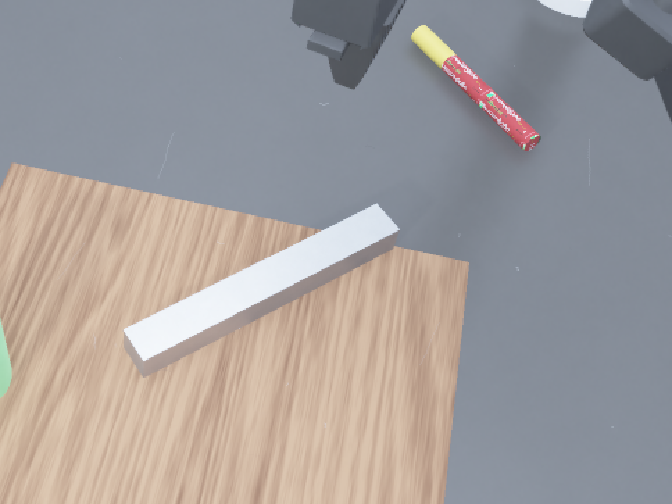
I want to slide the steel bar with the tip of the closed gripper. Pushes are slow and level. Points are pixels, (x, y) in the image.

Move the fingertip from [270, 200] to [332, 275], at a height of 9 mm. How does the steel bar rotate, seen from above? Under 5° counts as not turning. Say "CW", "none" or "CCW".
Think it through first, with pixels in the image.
In the image, it goes mostly down.
The center of mass is at [265, 287].
The push's line passes right of the center of mass.
Pushing down, right of the center of mass, turns it clockwise.
Answer: CW
